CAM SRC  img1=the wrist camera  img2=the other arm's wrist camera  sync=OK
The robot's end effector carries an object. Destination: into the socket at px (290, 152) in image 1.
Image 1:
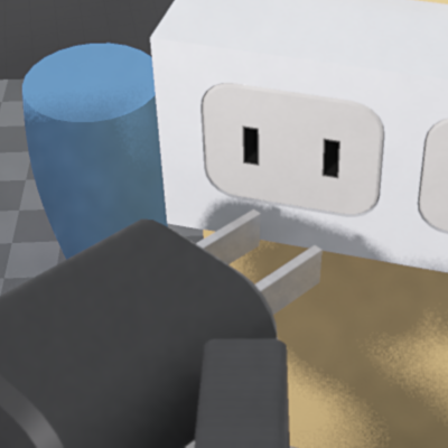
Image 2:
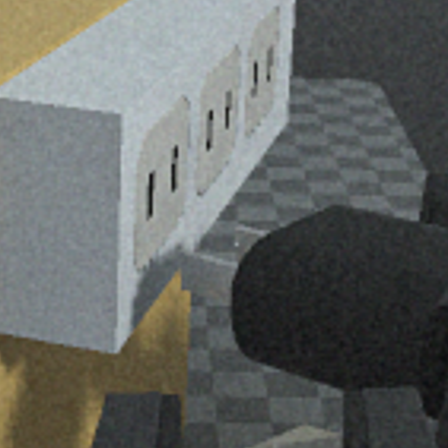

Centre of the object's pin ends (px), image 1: (287, 244)
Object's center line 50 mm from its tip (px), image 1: (12, 421)
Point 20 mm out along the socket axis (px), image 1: (256, 240)
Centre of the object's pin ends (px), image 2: (210, 256)
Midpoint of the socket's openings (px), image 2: (162, 182)
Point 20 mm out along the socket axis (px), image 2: (289, 199)
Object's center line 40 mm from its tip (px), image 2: (417, 313)
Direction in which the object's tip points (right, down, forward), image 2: [-0.75, -0.10, 0.65]
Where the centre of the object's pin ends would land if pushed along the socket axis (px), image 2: (162, 249)
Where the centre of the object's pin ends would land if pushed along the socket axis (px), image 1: (299, 211)

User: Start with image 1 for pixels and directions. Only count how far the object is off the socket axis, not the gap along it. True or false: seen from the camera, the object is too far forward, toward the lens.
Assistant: False

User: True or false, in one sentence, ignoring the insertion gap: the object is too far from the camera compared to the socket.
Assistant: True, it is too far from the camera.

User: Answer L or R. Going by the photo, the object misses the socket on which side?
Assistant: R

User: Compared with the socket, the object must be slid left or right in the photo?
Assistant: Left

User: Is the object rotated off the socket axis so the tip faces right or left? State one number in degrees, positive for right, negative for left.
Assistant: 29

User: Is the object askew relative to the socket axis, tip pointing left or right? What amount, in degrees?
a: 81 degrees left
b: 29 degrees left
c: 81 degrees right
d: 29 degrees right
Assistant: d

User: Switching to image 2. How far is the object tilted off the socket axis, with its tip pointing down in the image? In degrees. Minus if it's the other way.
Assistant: -5

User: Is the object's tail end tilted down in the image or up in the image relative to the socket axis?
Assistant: Down

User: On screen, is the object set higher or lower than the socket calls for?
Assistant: lower

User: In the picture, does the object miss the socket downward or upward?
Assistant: It misses downward in the picture.
